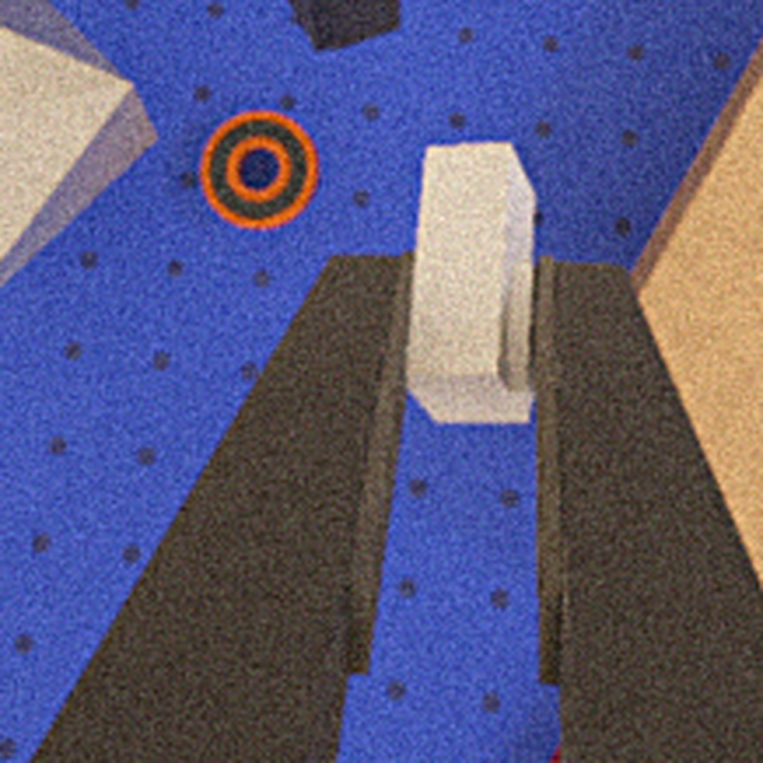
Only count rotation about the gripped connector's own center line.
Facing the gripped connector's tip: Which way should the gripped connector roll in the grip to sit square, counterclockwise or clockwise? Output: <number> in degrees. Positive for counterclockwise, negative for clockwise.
14
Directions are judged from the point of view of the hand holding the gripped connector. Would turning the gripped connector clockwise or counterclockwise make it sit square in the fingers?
clockwise
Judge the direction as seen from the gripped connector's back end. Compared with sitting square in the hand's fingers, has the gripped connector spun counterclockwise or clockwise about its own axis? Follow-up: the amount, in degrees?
14° counterclockwise
